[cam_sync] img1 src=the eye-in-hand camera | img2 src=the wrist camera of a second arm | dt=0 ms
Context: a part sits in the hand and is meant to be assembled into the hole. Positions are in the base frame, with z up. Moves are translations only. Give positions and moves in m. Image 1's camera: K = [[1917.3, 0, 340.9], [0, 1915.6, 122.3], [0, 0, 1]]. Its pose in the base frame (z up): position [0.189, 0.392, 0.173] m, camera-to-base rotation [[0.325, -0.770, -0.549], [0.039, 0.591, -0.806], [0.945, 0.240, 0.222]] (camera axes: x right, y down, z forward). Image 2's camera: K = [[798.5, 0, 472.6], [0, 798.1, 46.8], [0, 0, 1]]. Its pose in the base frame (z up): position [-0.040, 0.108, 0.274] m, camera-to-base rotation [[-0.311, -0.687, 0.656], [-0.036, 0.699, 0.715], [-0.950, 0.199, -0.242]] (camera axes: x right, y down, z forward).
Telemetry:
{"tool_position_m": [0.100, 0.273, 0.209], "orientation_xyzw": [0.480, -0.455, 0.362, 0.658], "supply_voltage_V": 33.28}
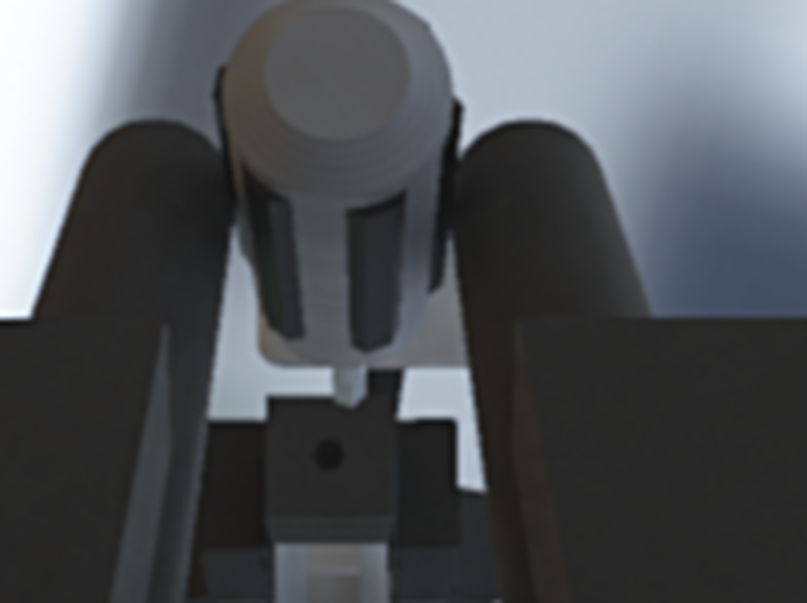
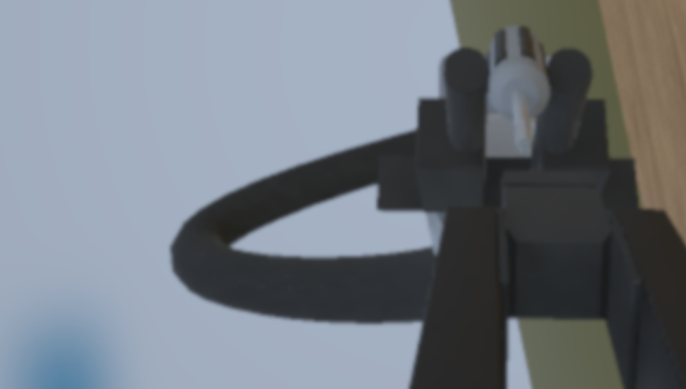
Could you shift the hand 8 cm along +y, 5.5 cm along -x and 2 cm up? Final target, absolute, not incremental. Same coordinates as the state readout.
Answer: [0.045, 0.353, 0.229]
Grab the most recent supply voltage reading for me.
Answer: 33.28 V
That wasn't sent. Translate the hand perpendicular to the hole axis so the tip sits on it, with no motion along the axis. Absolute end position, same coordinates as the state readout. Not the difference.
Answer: [0.099, 0.273, 0.207]
